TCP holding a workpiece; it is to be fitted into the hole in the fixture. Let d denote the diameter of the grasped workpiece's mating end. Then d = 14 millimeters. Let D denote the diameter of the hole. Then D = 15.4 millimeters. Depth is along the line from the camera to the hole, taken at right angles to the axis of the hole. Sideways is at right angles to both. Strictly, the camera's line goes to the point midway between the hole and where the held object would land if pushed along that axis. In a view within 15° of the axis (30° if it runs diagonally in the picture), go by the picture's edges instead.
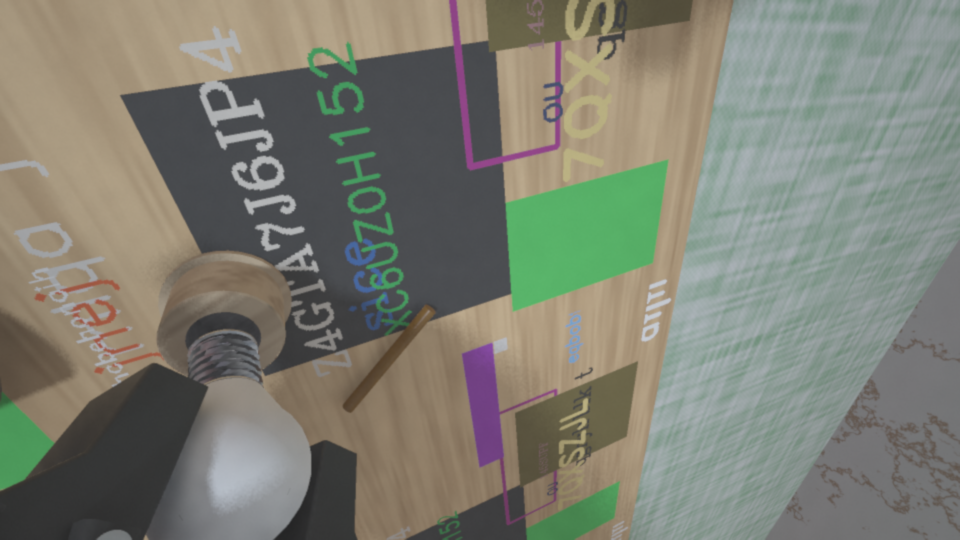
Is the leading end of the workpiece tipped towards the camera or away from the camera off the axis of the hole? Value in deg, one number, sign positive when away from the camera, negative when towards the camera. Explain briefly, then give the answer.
If it were straight, the workpiece would be seen about 38° from end-on
It's seen about 48° from end-on
Its tail end leans 48 - 38 = 10° away from the camera, so its leading end points towards the camera
So: -10
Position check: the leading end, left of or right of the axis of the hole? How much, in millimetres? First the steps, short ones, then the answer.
Leading end at (224, 349), hole at (224, 339)
Gap along the axis ≈ 4.0 mm
Pushed straight in, it lands at (225, 338)
Its miss has a component of 1.0 px right
Scale that way ≈ 4.92 px/mm
Offset = 1.0 / 4.92 = 0.2 mm
So: right, 0.2 mm
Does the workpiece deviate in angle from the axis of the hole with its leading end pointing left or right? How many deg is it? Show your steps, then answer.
Leading end at (224, 349)
30 mm back along its center line: (231, 472)
If it were straight, that would be at (211, 456)
The difference has a component of 23.0 px right
At about 6.56 px/mm, that's 23.0 / 6.56 = 3.5 mm
Its tail end leans asin(3.5 / 30) = 7° that way, so its leading end points left
So: left, 7 degrees
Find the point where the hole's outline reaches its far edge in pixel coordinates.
(221, 365)
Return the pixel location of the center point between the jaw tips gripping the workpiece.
(240, 431)
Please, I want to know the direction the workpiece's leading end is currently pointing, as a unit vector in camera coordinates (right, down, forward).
[-0.42, -0.63, 0.65]
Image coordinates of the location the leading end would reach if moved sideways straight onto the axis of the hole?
(223, 350)
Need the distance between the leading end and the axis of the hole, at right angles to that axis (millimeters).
0.4 mm
